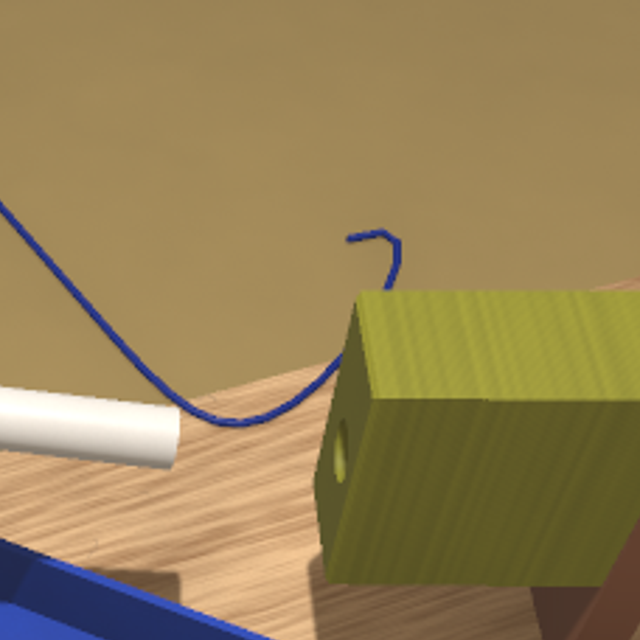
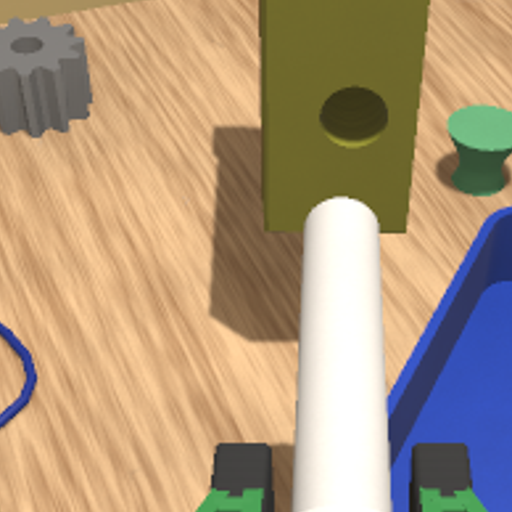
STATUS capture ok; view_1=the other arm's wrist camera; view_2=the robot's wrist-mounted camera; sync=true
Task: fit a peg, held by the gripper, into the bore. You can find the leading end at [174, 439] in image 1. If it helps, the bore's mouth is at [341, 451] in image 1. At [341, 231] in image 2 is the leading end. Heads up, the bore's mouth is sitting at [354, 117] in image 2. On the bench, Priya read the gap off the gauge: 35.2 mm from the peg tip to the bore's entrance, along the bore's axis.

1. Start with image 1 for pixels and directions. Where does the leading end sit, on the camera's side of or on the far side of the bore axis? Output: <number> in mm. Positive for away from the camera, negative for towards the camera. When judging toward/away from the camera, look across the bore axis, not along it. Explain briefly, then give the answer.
Image 1: leading end at [174, 439], bore at [341, 451]
Image 2: leading end at [341, 231], bore at [354, 117]
Let g be the gap along the axis, d the offset away from image 1's camera, and s the offset downward in image 1
s ≈ -2.4 mm
In image 1 it looks 35.1 mm out along the axis: 0.98 g + 0.2 d = 35.1
In image 2 it looks -3.8 mm across the axis (right is positive): -0.78 d + 0.63 s = -3.8
Solving: g = 35.2 mm, d = 2.9 mm
Answer: +2.9

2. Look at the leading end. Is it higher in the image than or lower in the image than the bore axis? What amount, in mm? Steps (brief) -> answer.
Leading end at [174, 439], bore at [341, 451]
Gap along the axis ≈ 35.2 mm
Pushed straight in, it lands at [339, 439]
Its miss has a component of 11.2 px up in the image
Scale that way ≈ 4.74 px/mm
Offset = 11.2 / 4.74 = 2.4 mm
Answer: 2.4 mm higher

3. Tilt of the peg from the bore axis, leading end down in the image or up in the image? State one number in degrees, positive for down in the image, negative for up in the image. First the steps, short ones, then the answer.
Leading end at [174, 439]
30 mm back along its center line: [36, 422]
If it were straight, that would be at [35, 438]
The difference has a component of 15.8 px up in the image
At about 4.67 px/mm, that's 15.8 / 4.67 = 3.4 mm
Its back end leans asin(3.4 / 30) = 7° that way, so its leading end points down in the image
Answer: +7

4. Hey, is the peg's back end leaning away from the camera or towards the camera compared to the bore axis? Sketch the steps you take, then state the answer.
If it were straight, the peg would be seen about 86° from end-on
It's seen about 82° from end-on
Its back end leans 86 - 82 = 4° towards the camera, so its leading end points away from the camera
Answer: towards
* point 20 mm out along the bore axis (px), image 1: [246, 450]
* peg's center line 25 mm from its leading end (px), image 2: [341, 312]
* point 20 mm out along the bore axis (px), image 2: [358, 178]
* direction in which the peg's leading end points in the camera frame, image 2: [0.00, -0.68, 0.74]
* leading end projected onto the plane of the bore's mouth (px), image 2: [334, 119]
